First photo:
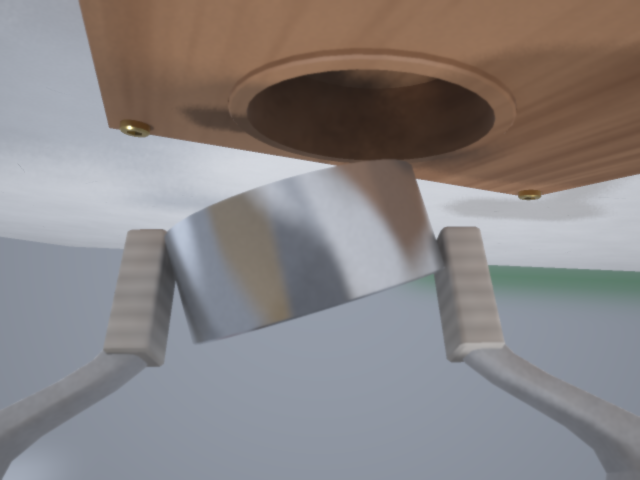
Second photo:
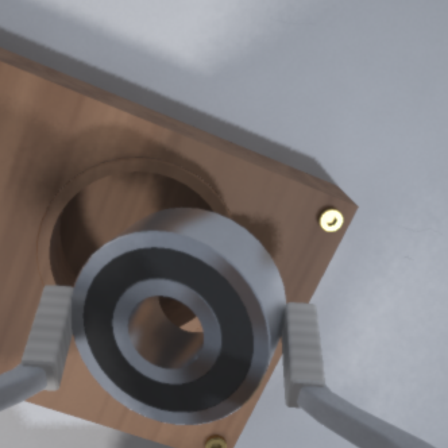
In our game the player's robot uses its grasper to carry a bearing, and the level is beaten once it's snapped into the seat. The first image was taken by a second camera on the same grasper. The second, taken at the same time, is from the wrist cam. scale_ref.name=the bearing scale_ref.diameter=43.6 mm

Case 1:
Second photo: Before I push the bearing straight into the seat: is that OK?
No. Swing the bearing's back end 20.5 degrees right, pivoting on its leading end. Shift the bearing 13 mm left and 3 mm towards the camera. Then guide it straight in.
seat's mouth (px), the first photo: (367, 126)
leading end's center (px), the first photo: (291, 208)
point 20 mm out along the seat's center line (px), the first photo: (361, 233)
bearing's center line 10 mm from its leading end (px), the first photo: (307, 263)
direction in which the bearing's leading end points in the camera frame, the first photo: [-0.29, -0.95, 0.10]
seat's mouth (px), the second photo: (138, 257)
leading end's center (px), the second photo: (191, 299)
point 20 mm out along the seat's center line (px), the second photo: (135, 291)
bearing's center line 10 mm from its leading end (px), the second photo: (177, 317)
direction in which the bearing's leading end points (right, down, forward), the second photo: [0.30, -0.30, 0.91]
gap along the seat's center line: 17 mm
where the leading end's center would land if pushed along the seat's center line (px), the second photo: (189, 270)
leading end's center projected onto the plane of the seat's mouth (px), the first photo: (298, 115)
